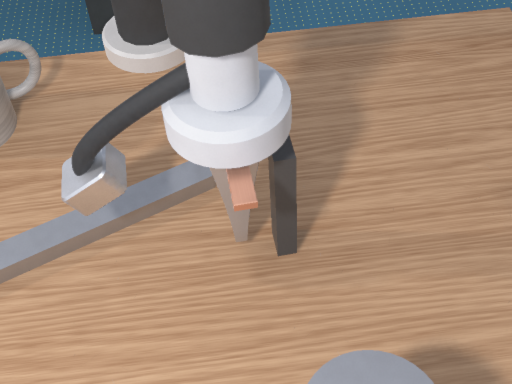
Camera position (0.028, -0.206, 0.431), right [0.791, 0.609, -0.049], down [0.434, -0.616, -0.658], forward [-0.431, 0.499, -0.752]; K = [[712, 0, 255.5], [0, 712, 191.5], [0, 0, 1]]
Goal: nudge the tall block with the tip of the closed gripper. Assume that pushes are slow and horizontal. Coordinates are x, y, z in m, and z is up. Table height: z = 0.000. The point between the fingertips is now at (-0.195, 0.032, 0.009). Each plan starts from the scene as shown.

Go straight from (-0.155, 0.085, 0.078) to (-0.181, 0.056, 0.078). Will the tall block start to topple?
Yes.

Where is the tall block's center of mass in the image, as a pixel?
(283, 198)

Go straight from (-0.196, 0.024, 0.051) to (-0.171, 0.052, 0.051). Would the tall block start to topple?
Yes.
